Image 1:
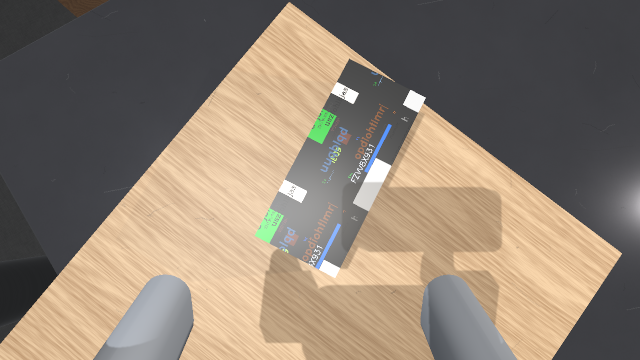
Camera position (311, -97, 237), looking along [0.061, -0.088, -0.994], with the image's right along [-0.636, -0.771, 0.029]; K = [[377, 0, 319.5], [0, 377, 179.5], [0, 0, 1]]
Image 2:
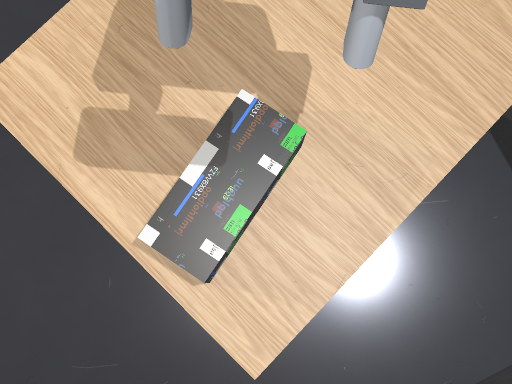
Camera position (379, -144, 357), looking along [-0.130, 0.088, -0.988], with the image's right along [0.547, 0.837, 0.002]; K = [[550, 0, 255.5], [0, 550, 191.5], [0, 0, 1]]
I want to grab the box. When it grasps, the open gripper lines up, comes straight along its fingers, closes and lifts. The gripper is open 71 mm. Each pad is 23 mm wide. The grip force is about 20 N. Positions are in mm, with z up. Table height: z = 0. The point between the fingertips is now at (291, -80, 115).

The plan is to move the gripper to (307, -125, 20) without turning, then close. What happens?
A finger hits the box on the way in.

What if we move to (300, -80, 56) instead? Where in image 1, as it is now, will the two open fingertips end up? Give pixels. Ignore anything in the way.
(220, 260) and (371, 260)
